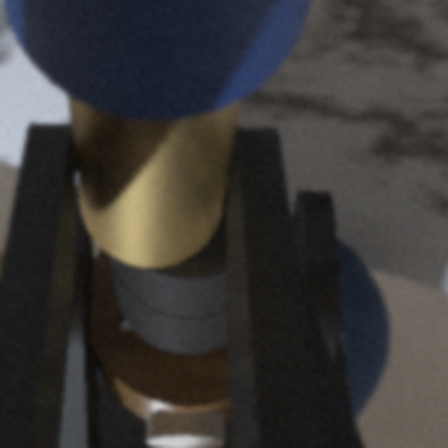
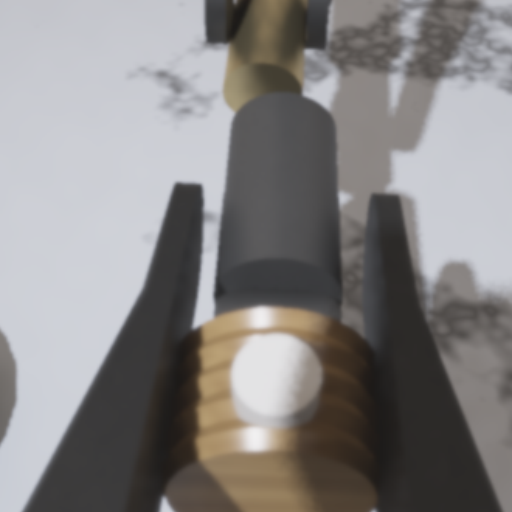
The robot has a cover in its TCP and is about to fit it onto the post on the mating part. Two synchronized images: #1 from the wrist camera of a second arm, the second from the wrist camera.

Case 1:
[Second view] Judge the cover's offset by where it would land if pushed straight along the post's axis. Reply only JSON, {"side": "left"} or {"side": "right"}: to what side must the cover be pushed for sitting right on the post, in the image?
{"side": "left"}
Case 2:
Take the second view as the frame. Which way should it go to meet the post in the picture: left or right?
Left
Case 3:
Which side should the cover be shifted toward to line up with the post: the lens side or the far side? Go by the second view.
the lens side
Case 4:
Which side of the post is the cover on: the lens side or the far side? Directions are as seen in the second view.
the far side
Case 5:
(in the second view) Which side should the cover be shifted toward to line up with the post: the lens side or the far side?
the lens side
